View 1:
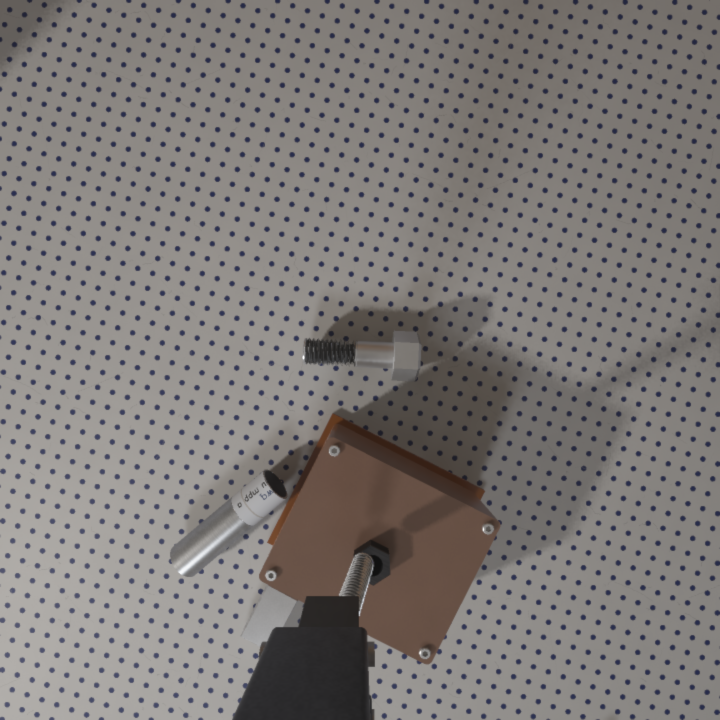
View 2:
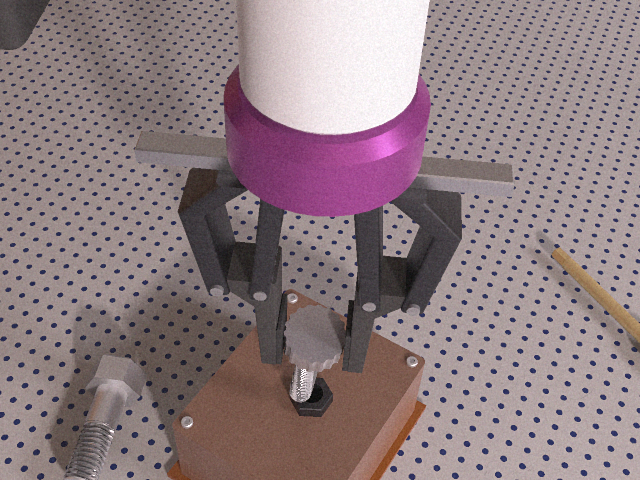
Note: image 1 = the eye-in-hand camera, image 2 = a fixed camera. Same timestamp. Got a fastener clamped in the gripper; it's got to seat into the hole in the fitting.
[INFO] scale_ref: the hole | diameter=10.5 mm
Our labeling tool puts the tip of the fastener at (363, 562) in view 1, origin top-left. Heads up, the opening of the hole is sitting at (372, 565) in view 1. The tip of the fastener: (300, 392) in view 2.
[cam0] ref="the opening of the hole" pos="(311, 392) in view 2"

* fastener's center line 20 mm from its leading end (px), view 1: (353, 590)
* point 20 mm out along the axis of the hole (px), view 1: (373, 589)
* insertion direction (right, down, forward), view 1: [0.00, 0.00, 1.00]
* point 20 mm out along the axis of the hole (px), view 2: (312, 368)
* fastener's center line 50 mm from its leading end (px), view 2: (311, 349)
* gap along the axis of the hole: 6.4 mm
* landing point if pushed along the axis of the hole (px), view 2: (299, 399)
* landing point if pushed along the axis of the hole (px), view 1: (363, 555)

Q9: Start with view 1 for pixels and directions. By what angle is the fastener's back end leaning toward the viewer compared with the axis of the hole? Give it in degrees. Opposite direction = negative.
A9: -5.1

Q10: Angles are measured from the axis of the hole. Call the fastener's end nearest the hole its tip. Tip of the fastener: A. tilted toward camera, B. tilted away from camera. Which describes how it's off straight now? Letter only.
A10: A

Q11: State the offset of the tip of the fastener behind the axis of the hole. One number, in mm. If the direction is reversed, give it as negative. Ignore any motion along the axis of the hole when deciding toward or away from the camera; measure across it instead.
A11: -5.0

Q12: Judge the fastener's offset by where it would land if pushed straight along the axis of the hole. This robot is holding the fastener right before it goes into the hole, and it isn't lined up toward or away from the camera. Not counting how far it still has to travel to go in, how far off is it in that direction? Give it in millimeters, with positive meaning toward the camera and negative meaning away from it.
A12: +5.0 mm

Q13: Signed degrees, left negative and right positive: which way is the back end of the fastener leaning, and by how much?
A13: -12.0°

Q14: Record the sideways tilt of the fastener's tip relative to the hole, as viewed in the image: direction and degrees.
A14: Right, 12.0°

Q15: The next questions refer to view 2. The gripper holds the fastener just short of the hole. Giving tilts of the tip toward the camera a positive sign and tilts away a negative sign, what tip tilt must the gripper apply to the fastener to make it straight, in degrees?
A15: +12.2°

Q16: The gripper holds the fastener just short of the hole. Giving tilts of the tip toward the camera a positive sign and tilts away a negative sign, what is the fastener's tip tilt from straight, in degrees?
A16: -12.2°

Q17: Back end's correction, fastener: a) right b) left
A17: b

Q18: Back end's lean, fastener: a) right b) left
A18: a
